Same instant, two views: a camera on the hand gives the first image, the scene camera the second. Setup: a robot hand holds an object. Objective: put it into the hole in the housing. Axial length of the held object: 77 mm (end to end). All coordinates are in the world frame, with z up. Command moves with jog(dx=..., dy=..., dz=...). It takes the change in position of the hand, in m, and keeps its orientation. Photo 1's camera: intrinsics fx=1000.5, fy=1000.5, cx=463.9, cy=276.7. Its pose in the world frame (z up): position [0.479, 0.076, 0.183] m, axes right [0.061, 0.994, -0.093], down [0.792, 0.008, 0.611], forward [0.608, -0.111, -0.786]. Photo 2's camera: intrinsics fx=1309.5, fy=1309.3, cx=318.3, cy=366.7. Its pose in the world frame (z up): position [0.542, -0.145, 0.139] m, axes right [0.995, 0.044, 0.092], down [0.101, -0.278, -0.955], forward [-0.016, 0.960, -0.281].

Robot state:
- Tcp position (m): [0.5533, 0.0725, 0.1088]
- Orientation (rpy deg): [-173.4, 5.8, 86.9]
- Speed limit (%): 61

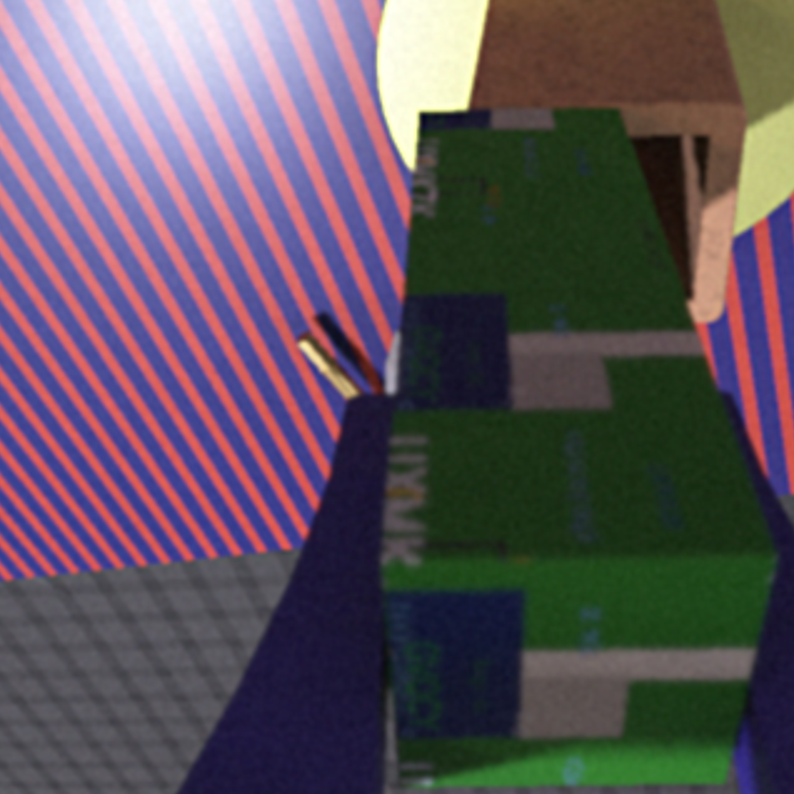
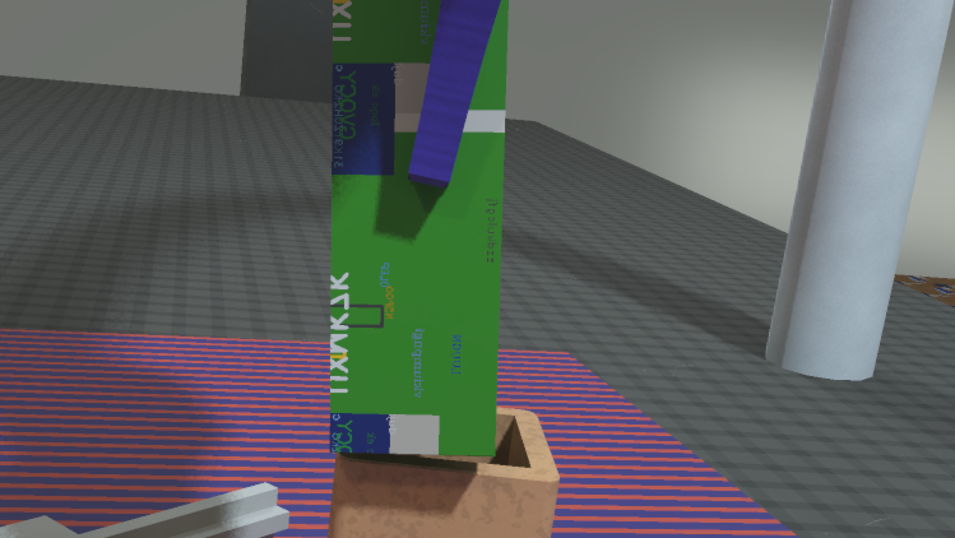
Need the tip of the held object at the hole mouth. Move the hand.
jog(dx=0.0062, dy=0.0119, dz=-0.0027)
